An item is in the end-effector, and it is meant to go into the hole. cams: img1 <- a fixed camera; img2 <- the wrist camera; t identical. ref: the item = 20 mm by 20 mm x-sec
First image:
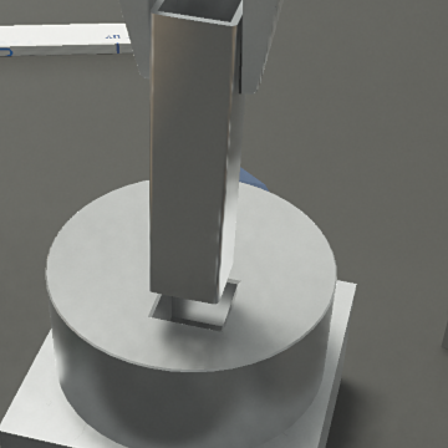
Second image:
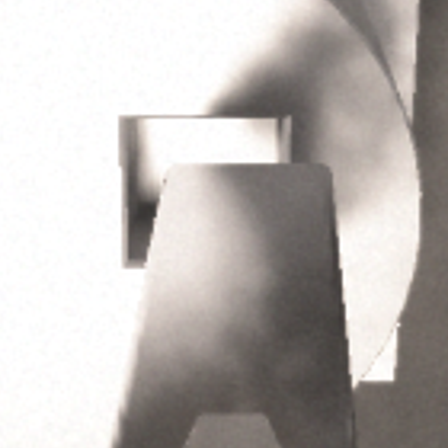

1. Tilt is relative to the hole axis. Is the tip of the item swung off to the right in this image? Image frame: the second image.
Yes.
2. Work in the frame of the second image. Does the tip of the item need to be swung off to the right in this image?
No.
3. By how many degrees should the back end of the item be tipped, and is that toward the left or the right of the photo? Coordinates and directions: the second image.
2°, toward the right.
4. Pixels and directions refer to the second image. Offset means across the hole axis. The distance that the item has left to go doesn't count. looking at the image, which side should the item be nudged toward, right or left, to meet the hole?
left
